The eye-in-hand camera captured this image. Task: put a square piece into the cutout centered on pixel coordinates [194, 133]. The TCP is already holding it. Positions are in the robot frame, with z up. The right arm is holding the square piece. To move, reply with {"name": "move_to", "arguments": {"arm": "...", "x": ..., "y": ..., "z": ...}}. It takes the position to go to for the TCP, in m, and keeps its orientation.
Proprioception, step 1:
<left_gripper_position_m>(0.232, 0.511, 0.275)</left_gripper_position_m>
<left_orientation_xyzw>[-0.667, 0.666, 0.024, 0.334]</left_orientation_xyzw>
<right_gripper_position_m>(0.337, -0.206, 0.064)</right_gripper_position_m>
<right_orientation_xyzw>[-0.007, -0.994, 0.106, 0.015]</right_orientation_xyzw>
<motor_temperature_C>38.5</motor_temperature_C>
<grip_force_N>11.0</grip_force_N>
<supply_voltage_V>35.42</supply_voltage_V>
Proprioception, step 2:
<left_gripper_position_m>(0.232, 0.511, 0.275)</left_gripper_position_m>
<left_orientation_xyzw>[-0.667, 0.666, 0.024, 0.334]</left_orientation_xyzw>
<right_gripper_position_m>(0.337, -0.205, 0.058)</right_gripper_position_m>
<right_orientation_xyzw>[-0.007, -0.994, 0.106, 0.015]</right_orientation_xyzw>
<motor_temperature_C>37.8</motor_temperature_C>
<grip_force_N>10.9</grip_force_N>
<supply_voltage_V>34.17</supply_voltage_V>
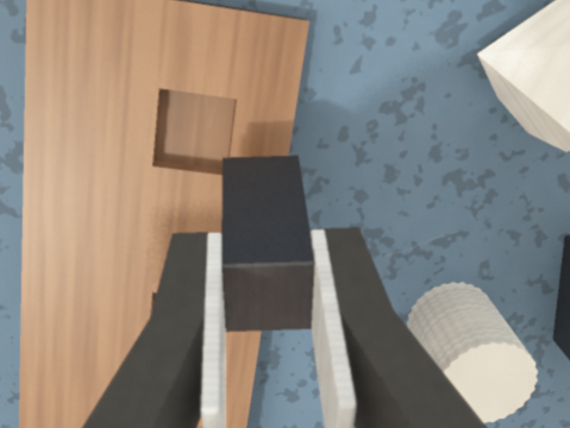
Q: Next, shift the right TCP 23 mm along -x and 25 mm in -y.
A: {"name": "move_to", "arguments": {"arm": "right", "x": 0.314, "y": -0.230, "z": 0.058}}
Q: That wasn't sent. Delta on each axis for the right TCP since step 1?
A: (0.000, 0.001, -0.006)
